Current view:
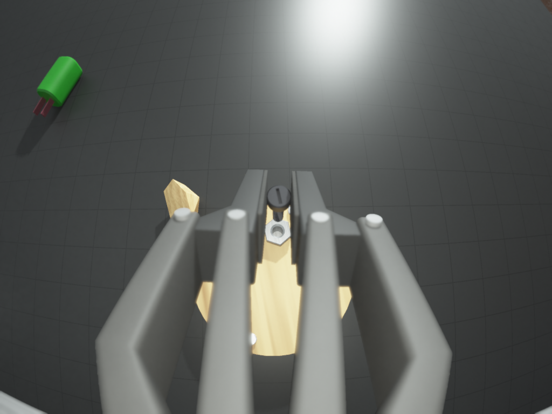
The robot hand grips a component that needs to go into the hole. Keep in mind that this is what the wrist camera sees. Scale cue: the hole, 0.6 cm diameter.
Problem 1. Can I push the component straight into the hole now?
No. Swing the component's top 3° down in the image, pivoting on its bottom. Then guide it straight in.
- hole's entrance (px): (277,231)
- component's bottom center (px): (278,217)
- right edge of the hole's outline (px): (283,231)
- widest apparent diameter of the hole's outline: 11 px
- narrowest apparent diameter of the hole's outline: 11 px
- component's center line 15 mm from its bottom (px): (278,205)
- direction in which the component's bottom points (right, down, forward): [-0.01, 0.36, 0.93]
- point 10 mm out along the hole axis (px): (277,226)
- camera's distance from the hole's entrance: 16.8 cm
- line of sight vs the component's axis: 19°
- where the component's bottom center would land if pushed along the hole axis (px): (277,231)
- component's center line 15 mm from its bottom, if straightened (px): (278,207)
